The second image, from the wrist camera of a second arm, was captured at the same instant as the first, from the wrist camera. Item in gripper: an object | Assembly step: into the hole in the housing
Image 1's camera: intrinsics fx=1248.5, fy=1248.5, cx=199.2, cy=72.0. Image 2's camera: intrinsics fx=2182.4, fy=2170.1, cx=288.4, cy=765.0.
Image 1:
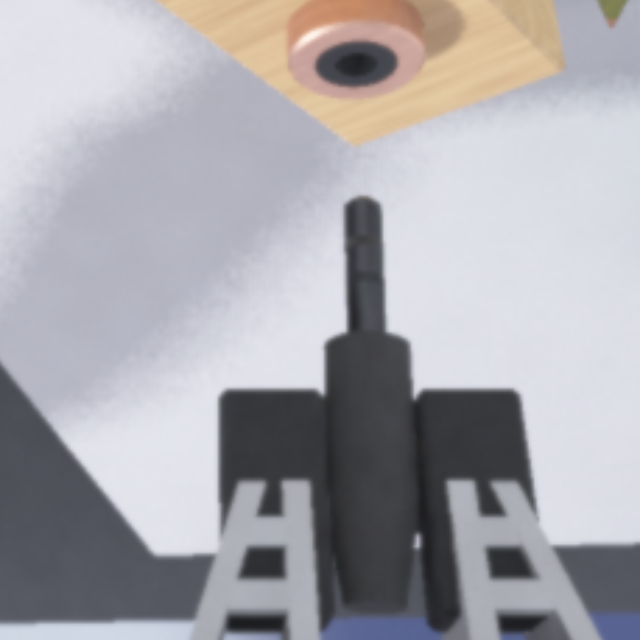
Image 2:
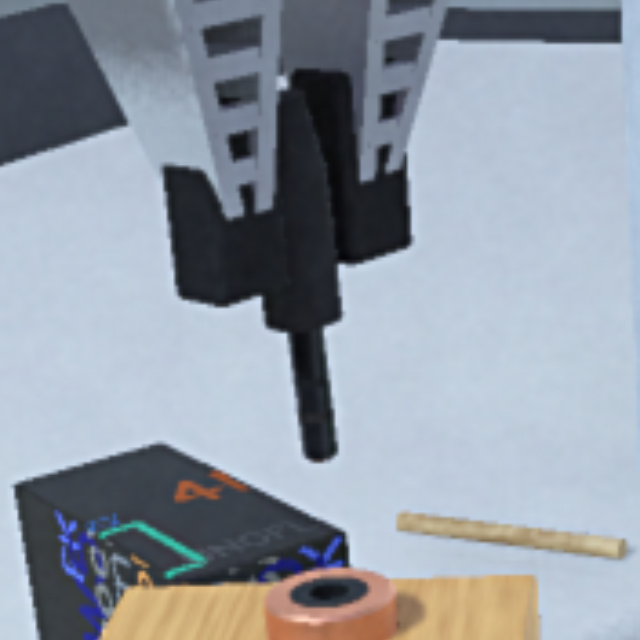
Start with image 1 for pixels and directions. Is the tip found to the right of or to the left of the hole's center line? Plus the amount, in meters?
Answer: left, 0.0003 m

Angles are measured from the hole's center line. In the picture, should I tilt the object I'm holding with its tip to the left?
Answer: Yes

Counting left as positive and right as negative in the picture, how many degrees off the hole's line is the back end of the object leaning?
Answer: 1.9°

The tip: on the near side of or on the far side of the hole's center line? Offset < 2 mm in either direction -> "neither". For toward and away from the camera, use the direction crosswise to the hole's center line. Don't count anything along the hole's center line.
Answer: neither

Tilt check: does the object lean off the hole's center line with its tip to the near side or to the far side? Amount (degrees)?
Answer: far side, 0.3°
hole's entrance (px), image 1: [356, 64]
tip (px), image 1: [362, 201]
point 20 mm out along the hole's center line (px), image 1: [369, 250]
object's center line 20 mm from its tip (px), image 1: [369, 415]
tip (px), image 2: [321, 458]
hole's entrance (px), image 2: [329, 592]
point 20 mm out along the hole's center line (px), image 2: [310, 403]
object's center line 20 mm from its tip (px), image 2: [296, 257]
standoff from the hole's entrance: 0.0146 m
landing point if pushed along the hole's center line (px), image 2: [334, 594]
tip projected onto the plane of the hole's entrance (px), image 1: [353, 70]

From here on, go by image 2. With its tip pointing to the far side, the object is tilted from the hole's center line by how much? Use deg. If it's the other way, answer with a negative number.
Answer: 1.2

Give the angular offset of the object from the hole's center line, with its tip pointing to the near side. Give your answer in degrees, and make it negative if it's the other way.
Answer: -1.2
